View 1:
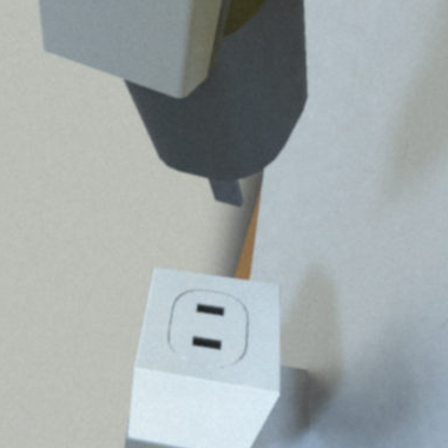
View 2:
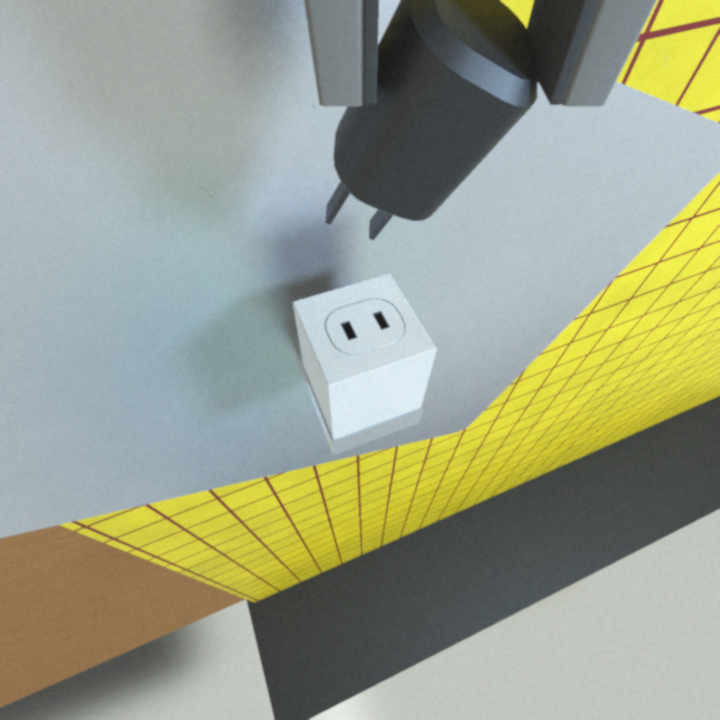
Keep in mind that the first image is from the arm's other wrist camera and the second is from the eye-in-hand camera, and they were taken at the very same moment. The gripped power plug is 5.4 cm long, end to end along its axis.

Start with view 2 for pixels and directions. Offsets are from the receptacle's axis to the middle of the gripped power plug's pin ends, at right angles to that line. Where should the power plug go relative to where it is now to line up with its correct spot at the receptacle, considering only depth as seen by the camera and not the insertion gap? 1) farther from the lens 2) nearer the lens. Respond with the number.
1
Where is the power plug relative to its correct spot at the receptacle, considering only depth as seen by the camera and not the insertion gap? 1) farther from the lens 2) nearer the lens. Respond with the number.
2
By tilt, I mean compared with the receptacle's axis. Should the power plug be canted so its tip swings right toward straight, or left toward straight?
Right
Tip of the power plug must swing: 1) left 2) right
2
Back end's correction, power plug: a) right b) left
b
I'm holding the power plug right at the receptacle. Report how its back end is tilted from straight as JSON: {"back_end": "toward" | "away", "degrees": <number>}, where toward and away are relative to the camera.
{"back_end": "toward", "degrees": 10}
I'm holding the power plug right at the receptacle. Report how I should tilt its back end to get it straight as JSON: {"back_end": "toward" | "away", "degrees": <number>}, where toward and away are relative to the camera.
{"back_end": "away", "degrees": 10}
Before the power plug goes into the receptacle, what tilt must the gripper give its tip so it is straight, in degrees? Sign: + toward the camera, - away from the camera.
+10°
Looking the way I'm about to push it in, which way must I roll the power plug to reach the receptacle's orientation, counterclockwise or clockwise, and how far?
Counterclockwise, 22°.
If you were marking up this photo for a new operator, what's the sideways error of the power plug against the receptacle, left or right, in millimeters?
Left, 5 mm
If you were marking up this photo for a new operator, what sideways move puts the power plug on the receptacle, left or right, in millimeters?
Right, 5 mm
